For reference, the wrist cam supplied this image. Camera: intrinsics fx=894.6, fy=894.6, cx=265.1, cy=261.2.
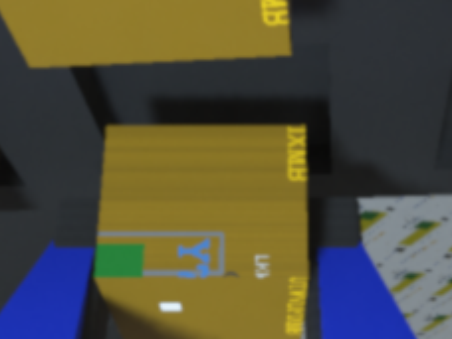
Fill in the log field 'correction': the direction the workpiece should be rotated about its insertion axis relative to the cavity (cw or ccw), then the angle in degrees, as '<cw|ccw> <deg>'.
ccw 5

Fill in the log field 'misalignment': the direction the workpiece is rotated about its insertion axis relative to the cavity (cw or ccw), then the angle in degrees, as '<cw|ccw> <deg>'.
cw 5

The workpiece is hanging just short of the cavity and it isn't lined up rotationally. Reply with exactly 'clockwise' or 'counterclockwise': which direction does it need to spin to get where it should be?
counterclockwise

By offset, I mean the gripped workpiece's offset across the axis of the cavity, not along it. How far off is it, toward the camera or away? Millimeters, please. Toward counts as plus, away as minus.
-4.2 mm

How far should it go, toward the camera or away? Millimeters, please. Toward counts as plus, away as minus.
+4.2 mm
